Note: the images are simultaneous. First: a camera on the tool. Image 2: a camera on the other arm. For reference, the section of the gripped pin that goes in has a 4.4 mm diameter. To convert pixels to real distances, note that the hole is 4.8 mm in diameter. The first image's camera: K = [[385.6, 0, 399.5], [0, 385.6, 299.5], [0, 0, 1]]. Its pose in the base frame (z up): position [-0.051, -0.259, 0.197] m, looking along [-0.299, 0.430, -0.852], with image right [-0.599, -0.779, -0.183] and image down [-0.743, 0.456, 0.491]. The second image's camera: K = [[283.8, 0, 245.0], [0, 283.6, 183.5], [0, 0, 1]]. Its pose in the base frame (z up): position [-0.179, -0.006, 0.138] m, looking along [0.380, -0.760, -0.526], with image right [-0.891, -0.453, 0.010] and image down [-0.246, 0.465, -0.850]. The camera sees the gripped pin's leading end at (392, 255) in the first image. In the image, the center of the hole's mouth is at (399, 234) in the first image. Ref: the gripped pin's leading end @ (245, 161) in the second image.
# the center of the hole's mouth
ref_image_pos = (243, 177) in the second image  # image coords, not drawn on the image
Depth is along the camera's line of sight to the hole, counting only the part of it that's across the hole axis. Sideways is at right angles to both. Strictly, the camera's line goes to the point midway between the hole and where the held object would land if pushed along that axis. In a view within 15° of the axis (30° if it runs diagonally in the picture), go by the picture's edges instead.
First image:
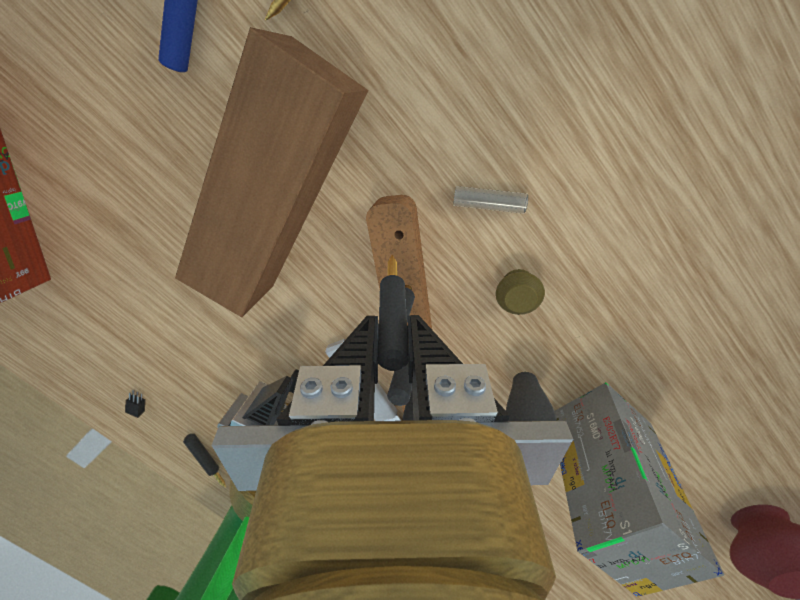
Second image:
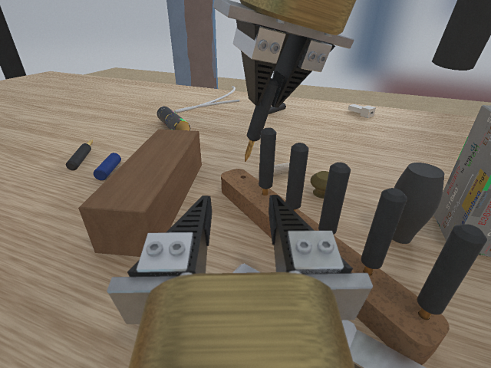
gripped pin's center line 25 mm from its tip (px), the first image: (392, 288)
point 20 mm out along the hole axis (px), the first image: (390, 250)
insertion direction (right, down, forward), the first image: [0.18, -0.49, 0.85]
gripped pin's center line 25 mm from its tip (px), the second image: (254, 134)
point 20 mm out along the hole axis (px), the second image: (243, 155)
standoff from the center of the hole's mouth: 16.4 mm
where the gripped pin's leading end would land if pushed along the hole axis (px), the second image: (245, 179)
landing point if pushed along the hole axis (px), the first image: (398, 242)
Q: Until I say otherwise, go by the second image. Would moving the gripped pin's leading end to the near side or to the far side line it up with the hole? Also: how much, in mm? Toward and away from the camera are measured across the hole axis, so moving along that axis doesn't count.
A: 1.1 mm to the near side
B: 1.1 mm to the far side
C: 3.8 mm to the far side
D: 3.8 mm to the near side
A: C
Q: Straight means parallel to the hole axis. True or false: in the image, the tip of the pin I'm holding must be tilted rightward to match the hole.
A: True
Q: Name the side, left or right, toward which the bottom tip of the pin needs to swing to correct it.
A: right
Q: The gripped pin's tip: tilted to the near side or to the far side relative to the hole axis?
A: far side
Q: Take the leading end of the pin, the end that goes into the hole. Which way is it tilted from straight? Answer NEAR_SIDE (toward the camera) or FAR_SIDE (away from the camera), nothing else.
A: FAR_SIDE
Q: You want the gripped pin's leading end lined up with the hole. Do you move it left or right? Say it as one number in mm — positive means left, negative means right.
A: +1.6
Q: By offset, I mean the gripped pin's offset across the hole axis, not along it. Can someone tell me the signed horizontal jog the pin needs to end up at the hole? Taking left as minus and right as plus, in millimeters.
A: -1.6 mm
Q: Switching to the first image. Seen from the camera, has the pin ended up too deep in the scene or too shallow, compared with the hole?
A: Too deep
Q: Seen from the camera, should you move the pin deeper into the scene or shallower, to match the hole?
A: Shallower
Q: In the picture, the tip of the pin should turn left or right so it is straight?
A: right
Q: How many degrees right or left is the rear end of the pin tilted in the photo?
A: 15° right.
